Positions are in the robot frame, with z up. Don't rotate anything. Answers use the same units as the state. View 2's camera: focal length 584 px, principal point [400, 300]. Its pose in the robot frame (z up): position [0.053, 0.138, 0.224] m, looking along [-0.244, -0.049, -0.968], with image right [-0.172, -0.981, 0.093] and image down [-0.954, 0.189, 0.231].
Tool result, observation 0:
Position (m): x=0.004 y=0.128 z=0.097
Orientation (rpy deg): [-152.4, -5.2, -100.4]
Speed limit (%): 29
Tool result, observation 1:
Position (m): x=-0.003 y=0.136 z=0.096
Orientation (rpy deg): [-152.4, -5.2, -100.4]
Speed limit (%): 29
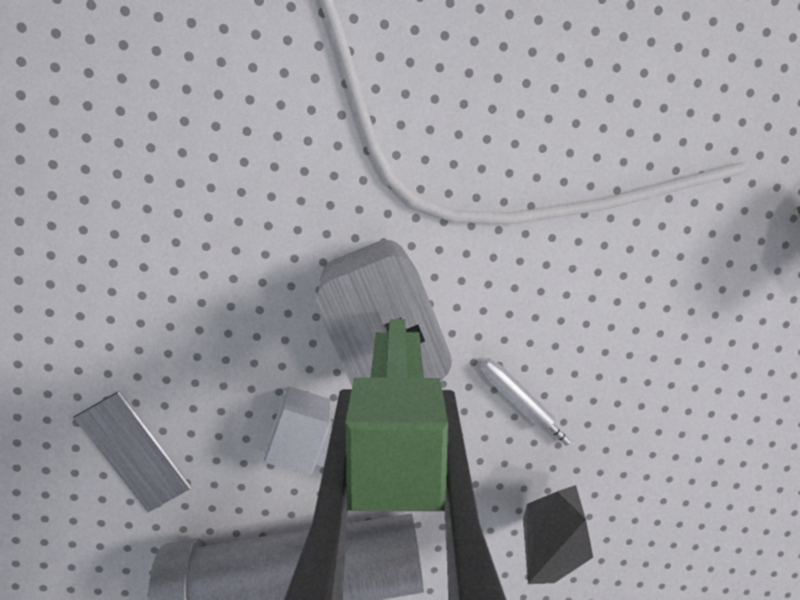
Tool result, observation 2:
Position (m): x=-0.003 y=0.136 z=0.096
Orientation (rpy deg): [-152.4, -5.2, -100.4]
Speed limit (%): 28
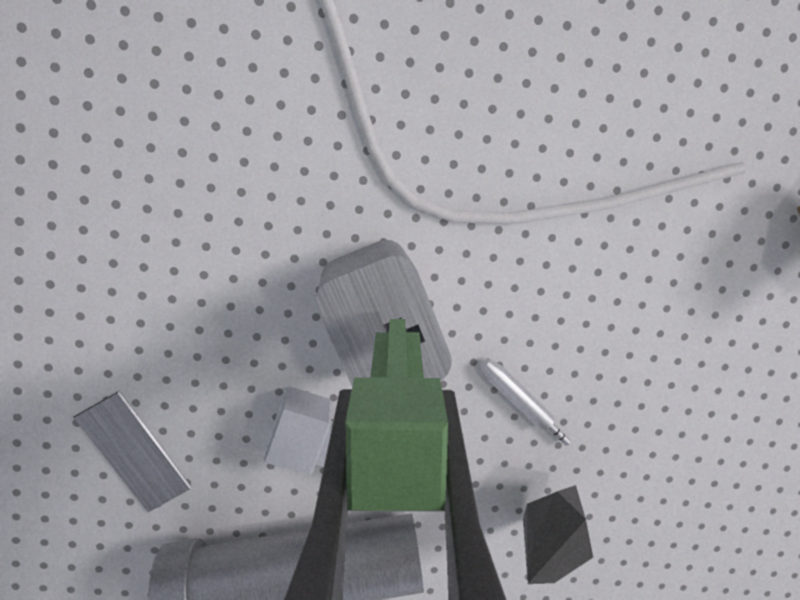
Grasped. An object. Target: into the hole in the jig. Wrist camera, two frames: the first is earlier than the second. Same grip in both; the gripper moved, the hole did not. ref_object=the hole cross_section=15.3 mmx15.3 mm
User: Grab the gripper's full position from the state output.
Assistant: x=-0.003 y=0.136 z=0.096

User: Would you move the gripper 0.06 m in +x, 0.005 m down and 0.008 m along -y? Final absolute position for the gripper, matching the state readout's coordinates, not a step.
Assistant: x=0.057 y=0.128 z=0.091

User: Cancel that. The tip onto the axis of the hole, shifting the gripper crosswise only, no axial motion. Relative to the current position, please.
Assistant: x=-0.005 y=-0.001 z=0.000
